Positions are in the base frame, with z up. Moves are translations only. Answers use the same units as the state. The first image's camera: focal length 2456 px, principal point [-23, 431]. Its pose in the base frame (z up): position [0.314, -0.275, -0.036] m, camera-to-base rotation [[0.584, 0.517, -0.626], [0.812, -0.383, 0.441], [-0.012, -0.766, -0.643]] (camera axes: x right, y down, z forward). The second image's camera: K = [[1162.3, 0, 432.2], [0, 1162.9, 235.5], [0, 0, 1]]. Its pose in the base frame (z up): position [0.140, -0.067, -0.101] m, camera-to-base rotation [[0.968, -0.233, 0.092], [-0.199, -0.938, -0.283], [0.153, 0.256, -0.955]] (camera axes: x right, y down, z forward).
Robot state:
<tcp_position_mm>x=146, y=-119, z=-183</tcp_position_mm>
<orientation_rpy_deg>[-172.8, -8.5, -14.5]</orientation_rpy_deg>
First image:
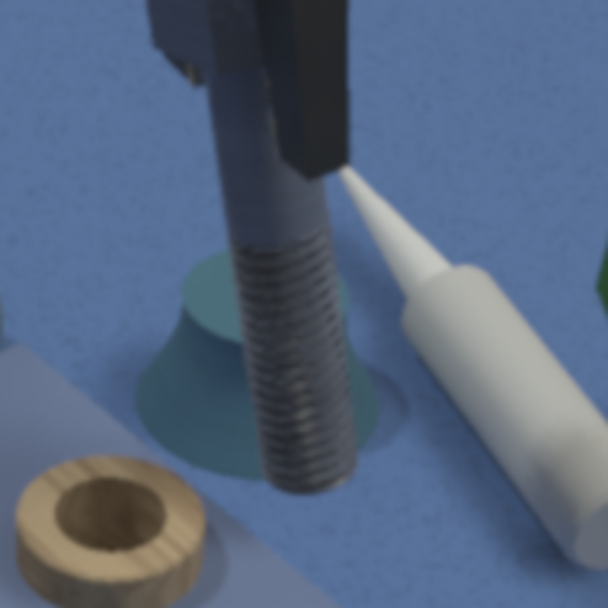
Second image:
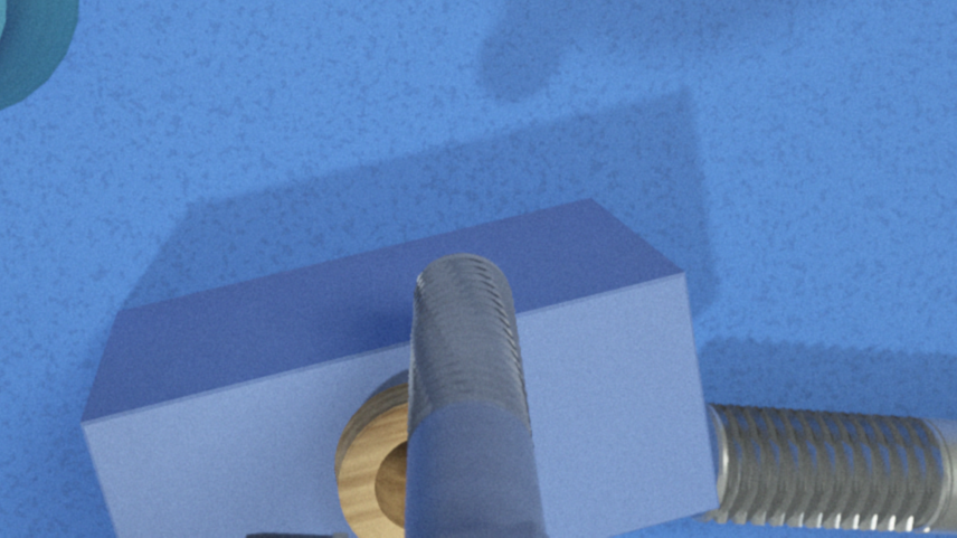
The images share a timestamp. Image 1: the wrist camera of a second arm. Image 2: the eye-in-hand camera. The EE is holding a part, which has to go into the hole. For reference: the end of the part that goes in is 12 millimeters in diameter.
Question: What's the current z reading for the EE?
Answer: -183
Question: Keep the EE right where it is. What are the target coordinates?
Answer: x=146, y=-119, z=-183
